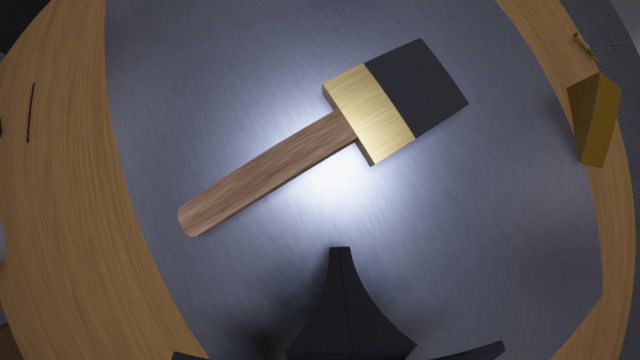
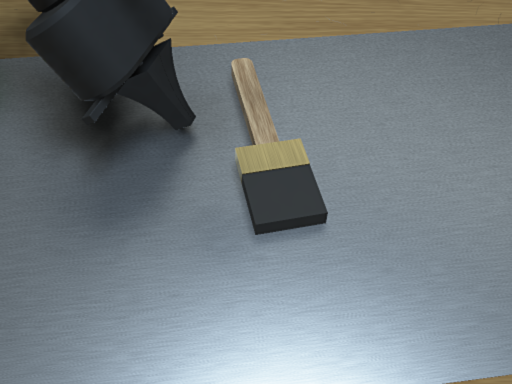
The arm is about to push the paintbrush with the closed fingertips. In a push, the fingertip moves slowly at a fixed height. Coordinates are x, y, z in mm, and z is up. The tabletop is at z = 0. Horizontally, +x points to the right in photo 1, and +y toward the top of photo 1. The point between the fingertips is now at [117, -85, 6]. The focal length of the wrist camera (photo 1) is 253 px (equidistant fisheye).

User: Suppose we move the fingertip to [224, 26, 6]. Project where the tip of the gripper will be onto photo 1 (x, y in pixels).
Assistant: [491, 76]

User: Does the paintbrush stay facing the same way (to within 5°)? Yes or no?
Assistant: Yes

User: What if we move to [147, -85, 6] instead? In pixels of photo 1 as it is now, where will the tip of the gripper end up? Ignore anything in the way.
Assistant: [396, 254]

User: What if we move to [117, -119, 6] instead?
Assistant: [337, 317]
